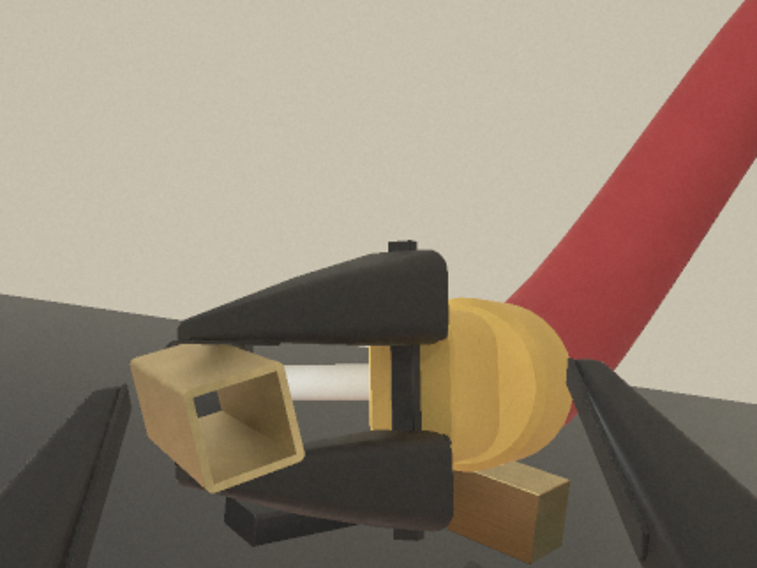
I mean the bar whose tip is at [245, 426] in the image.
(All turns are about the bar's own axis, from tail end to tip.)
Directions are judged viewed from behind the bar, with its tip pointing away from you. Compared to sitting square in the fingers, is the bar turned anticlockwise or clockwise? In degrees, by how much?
16.2° clockwise
